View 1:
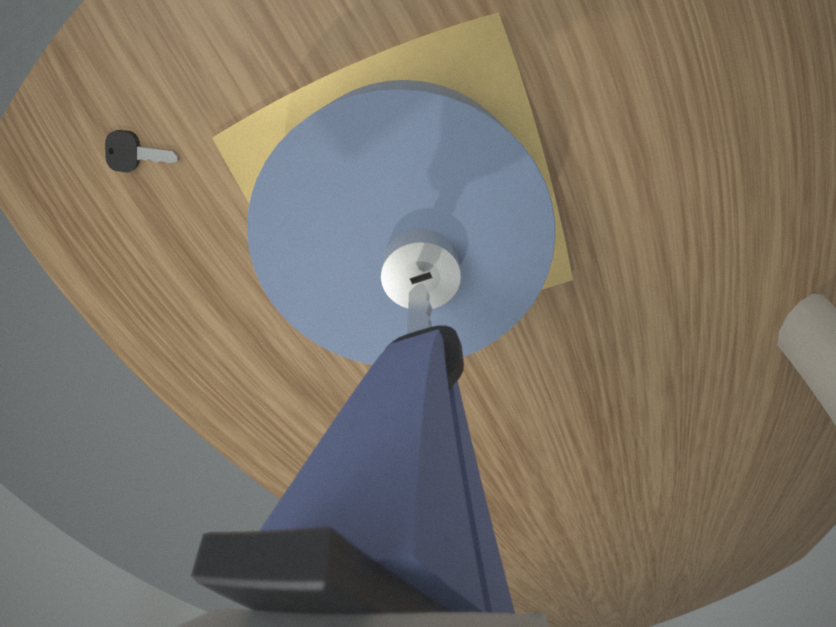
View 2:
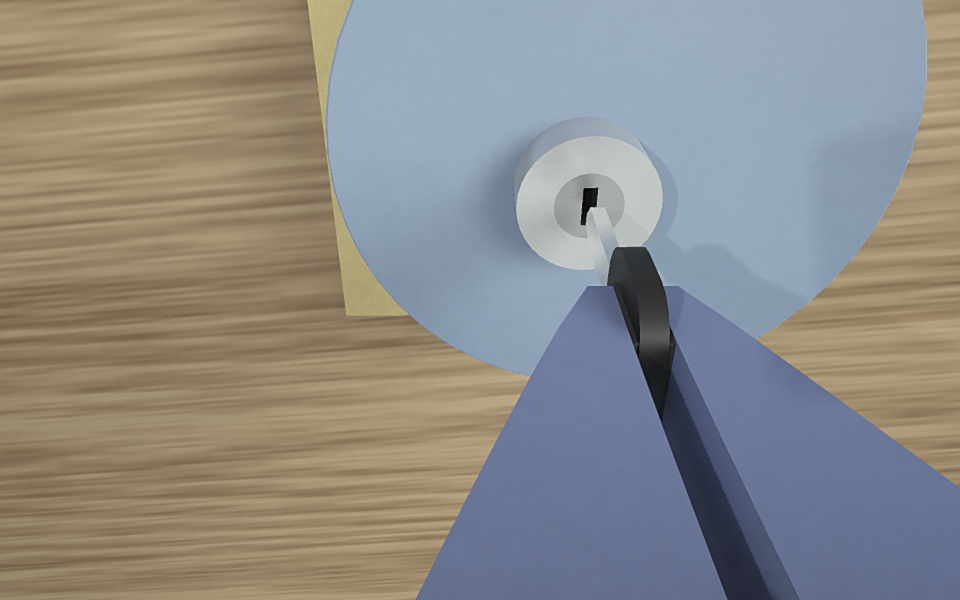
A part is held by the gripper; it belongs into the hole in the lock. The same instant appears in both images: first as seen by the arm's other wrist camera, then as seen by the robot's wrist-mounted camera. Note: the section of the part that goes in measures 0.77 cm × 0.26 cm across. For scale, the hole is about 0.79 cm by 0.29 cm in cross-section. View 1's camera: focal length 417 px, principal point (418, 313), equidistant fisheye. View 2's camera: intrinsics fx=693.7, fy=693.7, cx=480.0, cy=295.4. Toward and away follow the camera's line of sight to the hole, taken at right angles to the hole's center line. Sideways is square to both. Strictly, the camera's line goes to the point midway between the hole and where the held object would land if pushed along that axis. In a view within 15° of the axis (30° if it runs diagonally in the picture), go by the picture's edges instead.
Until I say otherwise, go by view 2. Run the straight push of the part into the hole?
Yes. It's lined up and straight, so slide it straight in.
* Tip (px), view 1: (420, 286)
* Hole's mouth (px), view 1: (420, 278)
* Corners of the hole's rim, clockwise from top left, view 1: (409, 278), (430, 271), (432, 277), (412, 284)
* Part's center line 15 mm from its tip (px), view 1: (420, 312)
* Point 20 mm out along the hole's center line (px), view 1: (420, 311)
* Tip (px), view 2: (593, 219)
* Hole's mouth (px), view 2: (589, 206)
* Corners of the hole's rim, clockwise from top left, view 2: (583, 187), (598, 187), (594, 225), (580, 225)
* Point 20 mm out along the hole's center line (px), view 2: (605, 256)
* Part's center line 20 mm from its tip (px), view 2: (611, 274)
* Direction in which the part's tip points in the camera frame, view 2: [0.00, -0.53, 0.85]
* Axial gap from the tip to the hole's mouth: 0.006 m
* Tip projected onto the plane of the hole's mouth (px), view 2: (589, 206)
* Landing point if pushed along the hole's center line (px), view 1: (420, 278)
